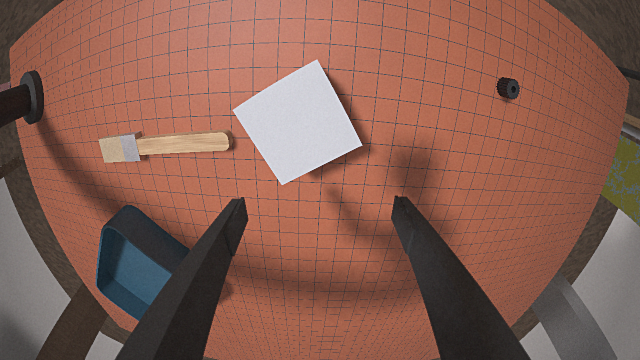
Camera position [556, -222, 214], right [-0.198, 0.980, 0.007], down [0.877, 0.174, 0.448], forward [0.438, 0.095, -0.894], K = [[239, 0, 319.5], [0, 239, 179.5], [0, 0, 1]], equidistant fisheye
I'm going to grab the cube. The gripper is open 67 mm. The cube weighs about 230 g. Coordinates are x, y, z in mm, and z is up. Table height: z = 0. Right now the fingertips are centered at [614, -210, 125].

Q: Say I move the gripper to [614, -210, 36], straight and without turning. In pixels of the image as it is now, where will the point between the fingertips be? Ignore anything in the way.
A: [318, 145]

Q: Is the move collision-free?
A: No.
